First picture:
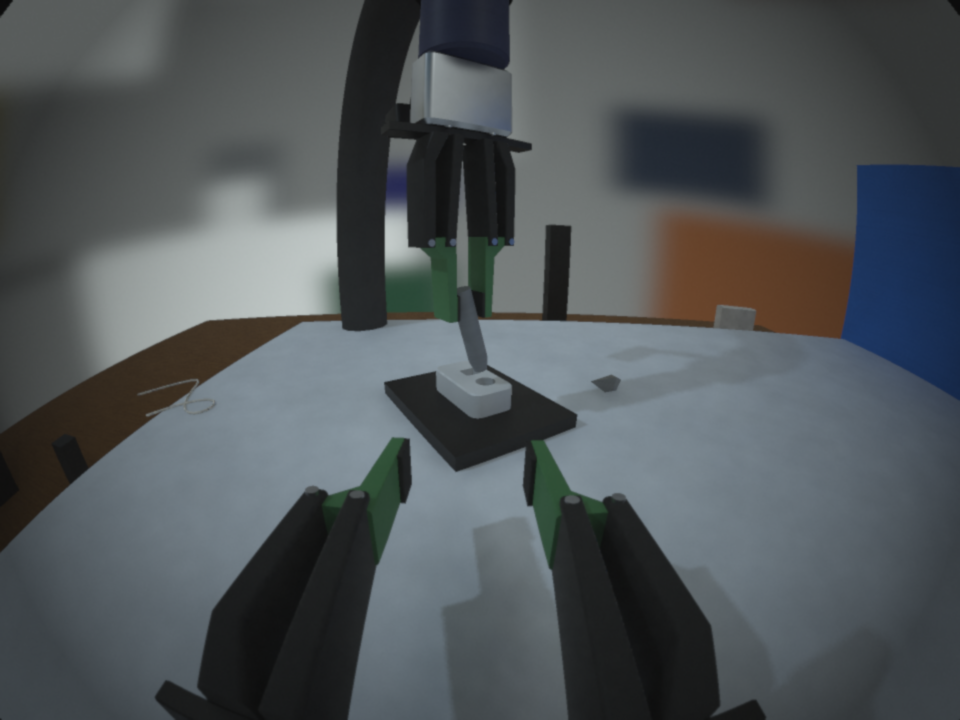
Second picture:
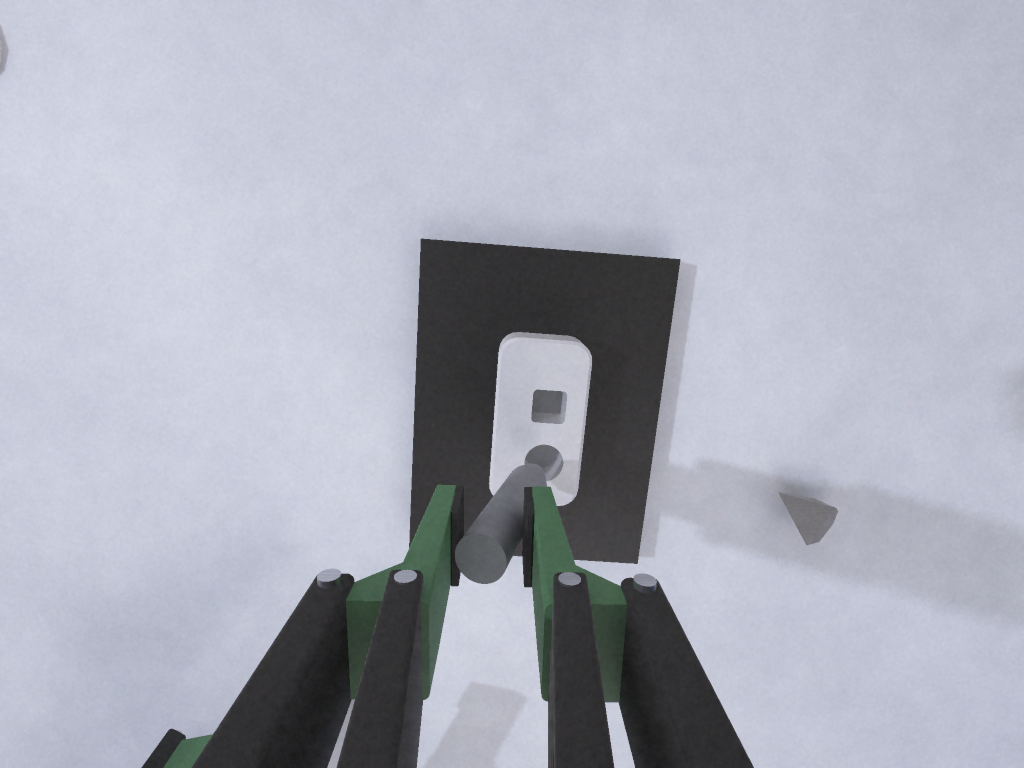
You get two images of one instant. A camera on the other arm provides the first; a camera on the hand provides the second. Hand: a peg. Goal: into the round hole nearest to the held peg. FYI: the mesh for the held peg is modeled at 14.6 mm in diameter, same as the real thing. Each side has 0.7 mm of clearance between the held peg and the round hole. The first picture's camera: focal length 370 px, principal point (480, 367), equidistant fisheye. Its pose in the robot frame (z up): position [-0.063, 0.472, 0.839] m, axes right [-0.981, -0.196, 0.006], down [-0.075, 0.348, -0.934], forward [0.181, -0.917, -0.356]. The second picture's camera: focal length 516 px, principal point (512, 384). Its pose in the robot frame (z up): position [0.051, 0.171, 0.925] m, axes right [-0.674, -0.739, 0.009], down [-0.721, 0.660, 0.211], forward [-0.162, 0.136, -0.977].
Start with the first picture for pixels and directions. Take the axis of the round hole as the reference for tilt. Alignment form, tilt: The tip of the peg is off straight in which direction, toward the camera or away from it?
The tip is off straight by 8.2° away from the camera.
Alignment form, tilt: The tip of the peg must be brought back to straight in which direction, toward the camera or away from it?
The tip must be brought back 8.2° toward the camera.
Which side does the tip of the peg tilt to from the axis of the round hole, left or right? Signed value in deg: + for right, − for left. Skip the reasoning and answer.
13.1
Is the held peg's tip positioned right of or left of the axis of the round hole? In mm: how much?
Left, 3.7 mm
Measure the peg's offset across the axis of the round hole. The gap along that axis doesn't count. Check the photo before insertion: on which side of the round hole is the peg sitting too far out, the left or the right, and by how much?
The left, 3.7 mm
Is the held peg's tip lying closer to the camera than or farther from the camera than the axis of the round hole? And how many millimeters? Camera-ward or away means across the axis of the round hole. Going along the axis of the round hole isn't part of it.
Closer, 3.6 mm
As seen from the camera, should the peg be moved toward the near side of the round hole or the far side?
far
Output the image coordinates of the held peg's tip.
(480, 369)
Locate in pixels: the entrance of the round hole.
(485, 381)
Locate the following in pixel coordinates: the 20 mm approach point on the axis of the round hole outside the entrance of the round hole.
(485, 357)
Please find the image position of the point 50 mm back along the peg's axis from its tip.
(464, 308)
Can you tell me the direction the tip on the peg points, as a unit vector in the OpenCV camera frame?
[0.22, 0.85, 0.47]
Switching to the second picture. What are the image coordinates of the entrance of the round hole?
(543, 463)
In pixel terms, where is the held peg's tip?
(532, 475)
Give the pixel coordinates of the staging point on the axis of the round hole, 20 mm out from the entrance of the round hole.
(547, 482)
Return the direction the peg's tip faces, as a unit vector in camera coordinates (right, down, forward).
[0.26, -0.18, 0.95]
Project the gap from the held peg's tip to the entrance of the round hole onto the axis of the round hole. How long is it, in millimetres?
11.6 mm
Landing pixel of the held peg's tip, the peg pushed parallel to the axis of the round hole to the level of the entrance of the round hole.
(531, 464)
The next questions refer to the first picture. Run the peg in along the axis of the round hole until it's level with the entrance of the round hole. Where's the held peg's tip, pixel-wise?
(480, 383)
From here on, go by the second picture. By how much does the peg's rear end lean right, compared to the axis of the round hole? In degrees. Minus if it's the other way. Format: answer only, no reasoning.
-14.9
